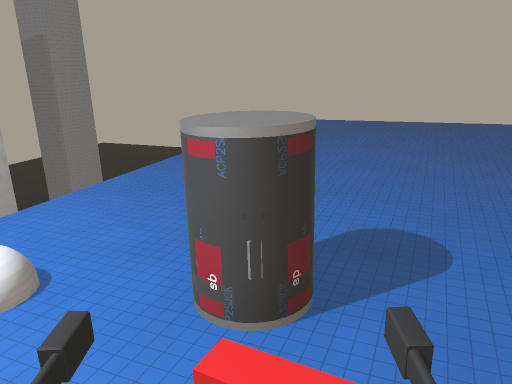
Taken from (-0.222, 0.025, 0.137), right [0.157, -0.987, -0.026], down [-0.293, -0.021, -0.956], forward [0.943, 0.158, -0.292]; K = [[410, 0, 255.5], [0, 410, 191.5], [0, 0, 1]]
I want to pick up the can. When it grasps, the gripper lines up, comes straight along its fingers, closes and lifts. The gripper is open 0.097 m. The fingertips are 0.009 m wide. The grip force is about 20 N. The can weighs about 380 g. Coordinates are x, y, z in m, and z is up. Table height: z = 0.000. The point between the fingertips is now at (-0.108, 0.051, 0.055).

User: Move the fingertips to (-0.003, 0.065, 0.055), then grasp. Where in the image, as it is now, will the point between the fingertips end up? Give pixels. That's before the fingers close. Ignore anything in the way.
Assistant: (250, 214)

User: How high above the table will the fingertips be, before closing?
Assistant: 0.055 m

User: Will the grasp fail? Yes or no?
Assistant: No

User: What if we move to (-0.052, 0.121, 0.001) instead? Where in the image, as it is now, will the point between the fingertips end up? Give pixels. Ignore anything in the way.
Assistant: (132, 339)

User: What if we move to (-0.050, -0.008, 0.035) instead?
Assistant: (390, 296)

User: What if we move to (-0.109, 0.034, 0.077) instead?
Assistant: (289, 270)
